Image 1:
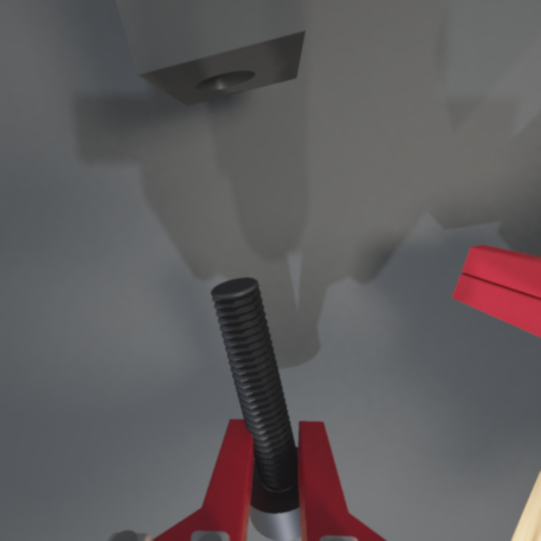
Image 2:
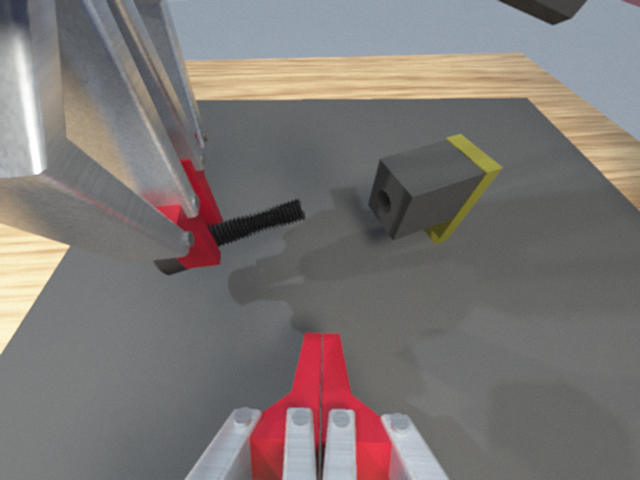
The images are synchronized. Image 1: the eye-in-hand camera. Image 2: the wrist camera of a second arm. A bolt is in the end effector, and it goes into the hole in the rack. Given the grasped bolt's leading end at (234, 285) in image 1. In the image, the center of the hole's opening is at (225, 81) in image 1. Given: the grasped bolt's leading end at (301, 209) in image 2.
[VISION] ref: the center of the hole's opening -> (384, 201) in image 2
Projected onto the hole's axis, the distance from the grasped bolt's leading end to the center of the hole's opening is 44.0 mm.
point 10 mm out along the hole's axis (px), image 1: (237, 129)
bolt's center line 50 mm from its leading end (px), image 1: (275, 454)
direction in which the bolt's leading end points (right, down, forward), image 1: [-0.20, -0.94, -0.28]
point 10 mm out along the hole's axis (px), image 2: (367, 207)
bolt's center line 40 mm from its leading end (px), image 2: (222, 233)
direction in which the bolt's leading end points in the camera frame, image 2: [0.93, -0.31, 0.20]
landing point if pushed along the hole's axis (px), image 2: (377, 185)
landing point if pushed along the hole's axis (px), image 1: (181, 87)
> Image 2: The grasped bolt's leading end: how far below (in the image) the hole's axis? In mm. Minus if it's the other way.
-9.4
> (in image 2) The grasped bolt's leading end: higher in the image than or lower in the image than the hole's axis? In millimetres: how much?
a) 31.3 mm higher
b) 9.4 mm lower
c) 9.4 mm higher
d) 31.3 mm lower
c
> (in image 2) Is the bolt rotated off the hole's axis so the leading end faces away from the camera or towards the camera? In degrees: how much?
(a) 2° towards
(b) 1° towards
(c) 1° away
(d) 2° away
a
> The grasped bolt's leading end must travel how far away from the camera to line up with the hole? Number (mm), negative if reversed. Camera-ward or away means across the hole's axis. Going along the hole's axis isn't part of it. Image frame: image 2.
-2.3
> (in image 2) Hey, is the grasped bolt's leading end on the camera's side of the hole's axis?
no
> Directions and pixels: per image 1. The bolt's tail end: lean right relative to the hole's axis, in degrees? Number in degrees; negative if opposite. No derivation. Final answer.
-1
